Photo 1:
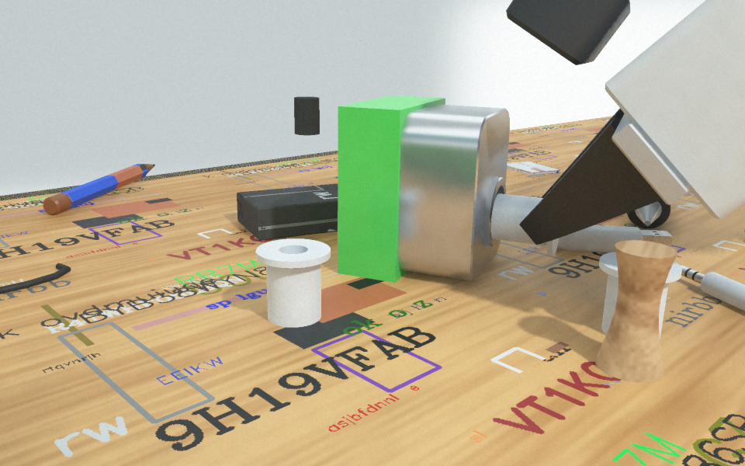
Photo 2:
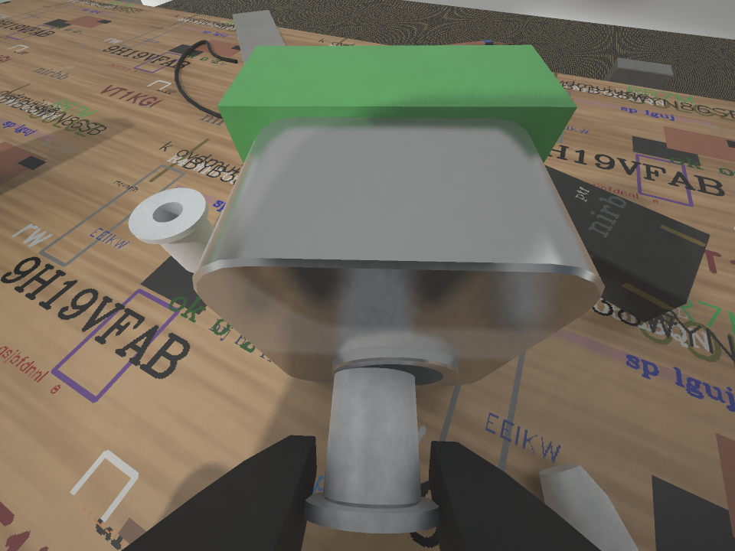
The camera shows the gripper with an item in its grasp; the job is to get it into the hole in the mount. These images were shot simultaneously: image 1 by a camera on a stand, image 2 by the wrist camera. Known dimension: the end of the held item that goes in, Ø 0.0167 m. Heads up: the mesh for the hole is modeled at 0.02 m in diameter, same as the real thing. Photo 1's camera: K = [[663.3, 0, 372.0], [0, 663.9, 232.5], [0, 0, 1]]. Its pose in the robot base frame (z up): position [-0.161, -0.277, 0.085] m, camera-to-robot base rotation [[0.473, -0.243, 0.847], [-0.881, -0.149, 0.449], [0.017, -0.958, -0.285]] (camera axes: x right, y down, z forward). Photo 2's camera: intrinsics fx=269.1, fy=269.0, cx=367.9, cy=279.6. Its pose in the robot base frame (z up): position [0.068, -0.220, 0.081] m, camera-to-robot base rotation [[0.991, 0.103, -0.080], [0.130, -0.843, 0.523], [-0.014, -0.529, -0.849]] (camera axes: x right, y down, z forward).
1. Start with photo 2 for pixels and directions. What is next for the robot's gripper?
Shift the item 4 mm right. Then push it straight in.
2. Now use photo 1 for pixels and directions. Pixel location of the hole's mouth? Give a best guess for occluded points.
(498, 212)
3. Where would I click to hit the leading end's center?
(496, 216)
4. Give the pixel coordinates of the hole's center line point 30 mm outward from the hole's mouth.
(582, 221)
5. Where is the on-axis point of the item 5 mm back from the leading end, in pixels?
(510, 218)
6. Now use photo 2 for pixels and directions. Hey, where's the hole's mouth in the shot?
(394, 376)
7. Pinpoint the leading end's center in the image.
(374, 377)
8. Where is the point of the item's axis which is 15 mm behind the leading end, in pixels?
(372, 464)
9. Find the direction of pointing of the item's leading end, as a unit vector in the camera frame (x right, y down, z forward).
[0.03, -0.85, 0.53]
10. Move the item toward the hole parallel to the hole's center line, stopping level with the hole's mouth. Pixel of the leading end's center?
(374, 376)
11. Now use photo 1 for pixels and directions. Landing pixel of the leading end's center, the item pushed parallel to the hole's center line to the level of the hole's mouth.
(495, 216)
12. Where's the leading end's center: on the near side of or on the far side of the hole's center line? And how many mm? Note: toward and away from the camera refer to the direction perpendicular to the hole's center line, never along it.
Near side, 4 mm
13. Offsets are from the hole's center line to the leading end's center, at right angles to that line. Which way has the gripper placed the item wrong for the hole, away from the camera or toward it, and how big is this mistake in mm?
Toward the camera, 4 mm.
